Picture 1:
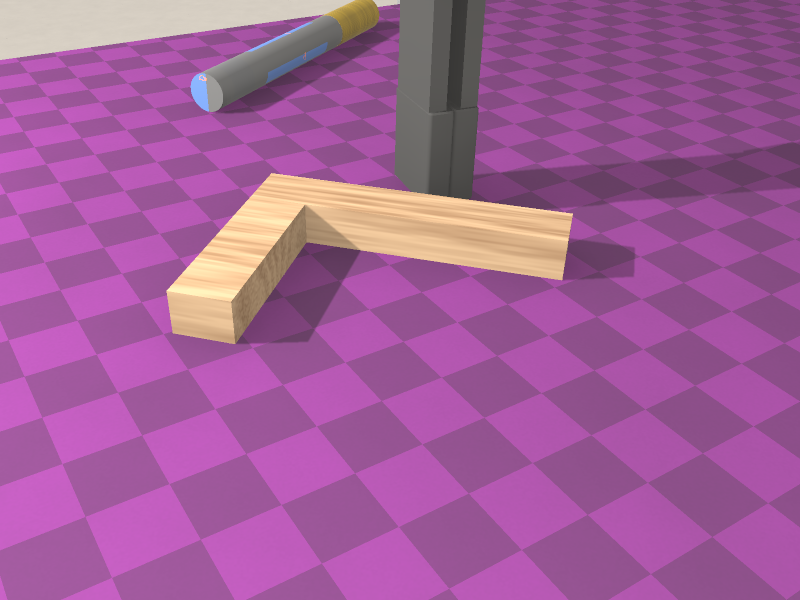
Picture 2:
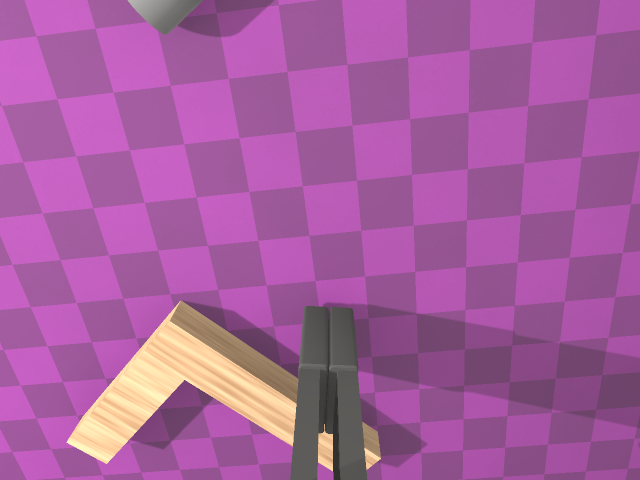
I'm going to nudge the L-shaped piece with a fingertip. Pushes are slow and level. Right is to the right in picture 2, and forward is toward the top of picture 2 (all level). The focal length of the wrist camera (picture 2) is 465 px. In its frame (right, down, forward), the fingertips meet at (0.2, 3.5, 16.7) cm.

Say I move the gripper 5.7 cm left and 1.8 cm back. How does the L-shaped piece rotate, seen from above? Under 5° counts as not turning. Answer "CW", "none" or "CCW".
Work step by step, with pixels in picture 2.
The push goes from (326, 337) to (174, 375).
In picture 2, it goes mostly left.
The center of mass is at (218, 397). Projected to the push's height, it's at (220, 392).
The push's line passes above the center of mass.
Pushing left, above the center of mass, turns it counterclockwise.
Answer: CCW

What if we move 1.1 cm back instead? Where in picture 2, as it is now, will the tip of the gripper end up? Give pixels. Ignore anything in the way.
(326, 363)

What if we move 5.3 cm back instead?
(325, 445)
